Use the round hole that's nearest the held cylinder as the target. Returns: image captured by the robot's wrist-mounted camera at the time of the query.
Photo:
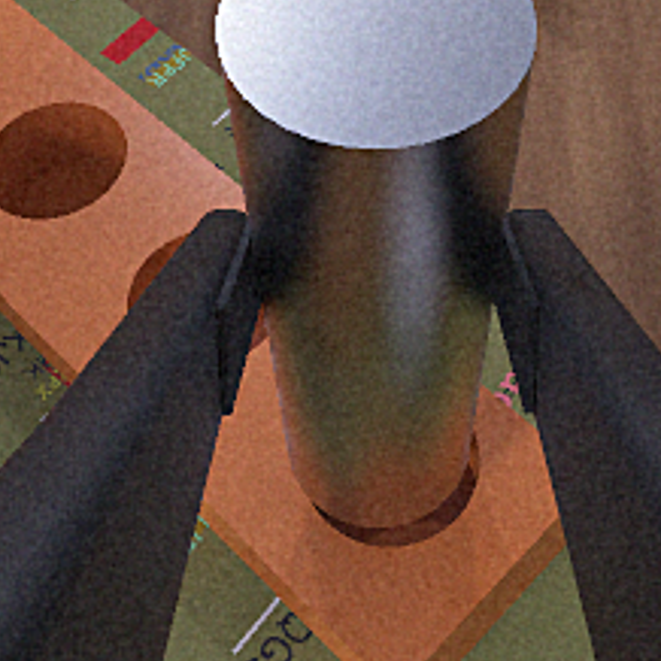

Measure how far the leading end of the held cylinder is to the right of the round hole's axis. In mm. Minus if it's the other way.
-1.4
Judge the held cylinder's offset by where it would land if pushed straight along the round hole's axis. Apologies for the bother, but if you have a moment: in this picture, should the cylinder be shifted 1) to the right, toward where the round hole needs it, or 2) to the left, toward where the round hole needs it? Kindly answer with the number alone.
1
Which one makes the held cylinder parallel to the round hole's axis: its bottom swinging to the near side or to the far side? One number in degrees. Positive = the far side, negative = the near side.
-1
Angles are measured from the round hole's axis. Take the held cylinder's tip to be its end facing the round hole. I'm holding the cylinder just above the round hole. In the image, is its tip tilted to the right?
No
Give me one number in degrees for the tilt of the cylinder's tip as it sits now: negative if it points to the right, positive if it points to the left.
+4°
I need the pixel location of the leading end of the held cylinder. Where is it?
(378, 439)
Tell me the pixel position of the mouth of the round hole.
(391, 460)
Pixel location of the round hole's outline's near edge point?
(405, 545)
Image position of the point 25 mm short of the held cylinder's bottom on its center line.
(378, 361)
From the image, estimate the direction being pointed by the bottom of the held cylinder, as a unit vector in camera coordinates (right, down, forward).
[0.00, 0.54, 0.84]
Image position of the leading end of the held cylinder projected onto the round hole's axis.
(387, 440)
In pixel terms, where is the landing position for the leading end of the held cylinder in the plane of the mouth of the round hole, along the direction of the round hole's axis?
(381, 459)
